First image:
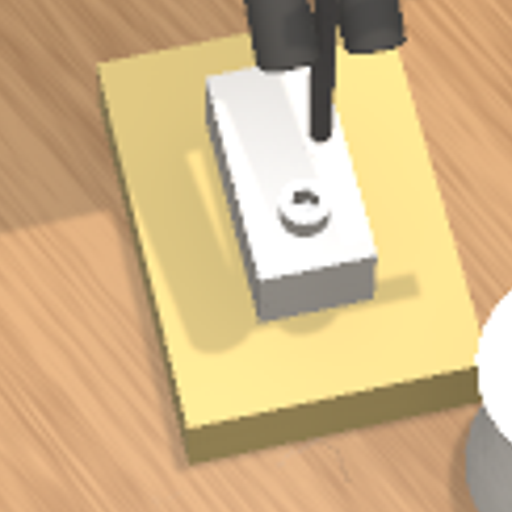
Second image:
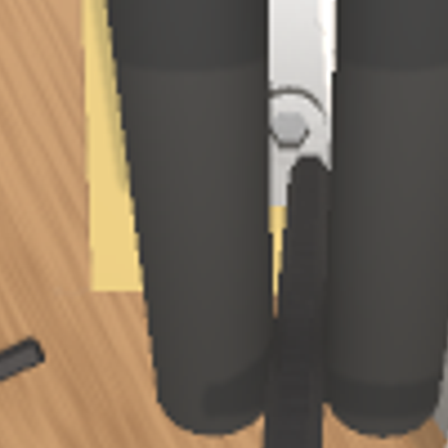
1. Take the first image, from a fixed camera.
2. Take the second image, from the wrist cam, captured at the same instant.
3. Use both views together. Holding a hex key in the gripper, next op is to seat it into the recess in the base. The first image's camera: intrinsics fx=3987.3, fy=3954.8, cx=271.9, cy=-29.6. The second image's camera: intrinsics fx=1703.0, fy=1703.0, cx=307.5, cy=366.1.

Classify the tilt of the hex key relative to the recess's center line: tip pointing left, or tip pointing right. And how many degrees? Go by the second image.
1 degree right

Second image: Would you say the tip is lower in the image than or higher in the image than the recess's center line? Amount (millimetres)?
0 mm

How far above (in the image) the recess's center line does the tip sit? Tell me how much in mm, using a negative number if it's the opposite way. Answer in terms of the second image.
0

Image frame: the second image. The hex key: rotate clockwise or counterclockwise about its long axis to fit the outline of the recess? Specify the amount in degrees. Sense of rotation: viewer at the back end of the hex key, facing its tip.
Hard to tell from this view: probably between 10 degrees clockwise and 20 degrees counterclockwise. I'd look again from closer, or from another side.

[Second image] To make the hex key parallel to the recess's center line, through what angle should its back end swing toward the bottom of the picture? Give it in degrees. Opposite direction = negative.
-4

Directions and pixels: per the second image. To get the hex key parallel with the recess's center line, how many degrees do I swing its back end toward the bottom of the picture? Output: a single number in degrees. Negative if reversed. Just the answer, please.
-4
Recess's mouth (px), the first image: (304, 201)
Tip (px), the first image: (319, 133)
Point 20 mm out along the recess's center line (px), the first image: (307, 142)
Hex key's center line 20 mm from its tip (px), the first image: (322, 80)
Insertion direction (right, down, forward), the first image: [-0.01, 0.50, 0.87]
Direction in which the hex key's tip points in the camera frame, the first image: [-0.01, 0.43, 0.90]
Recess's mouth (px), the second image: (289, 130)
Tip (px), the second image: (309, 171)
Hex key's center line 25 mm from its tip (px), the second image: (303, 259)
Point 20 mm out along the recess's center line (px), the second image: (287, 171)
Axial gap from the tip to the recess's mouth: 21 mm
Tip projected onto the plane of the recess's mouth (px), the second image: (308, 127)
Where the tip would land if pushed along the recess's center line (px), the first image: (317, 196)
